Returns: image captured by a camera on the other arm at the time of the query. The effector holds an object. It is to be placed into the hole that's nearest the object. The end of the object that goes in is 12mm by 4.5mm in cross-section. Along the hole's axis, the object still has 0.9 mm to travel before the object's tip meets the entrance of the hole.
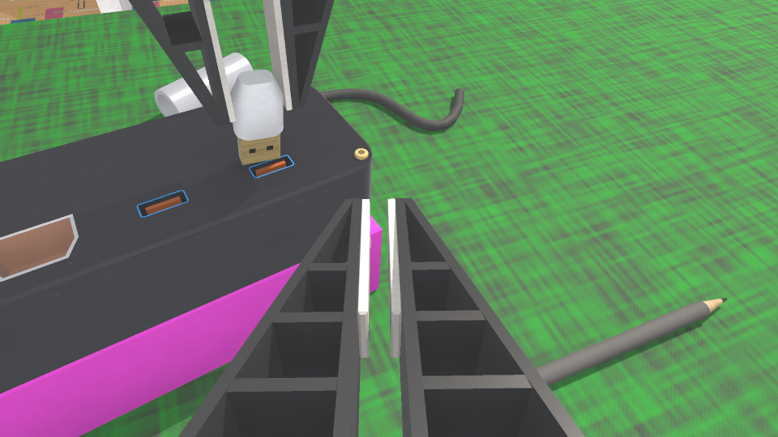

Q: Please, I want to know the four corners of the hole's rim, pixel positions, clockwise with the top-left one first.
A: (249, 168), (286, 155), (293, 164), (255, 177)
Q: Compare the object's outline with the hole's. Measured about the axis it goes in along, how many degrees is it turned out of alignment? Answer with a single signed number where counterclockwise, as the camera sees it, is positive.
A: -8 degrees
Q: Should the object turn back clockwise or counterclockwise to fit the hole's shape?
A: counterclockwise
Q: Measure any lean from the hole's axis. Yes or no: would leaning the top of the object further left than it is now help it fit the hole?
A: yes
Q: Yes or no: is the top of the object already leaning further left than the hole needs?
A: no
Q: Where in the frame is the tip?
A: (259, 157)
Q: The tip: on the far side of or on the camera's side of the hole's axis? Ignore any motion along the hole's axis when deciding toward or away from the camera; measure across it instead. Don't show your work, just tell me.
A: far side
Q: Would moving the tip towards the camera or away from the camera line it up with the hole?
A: towards
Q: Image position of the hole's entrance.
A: (271, 166)
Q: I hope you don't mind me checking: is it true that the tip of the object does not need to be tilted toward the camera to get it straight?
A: No
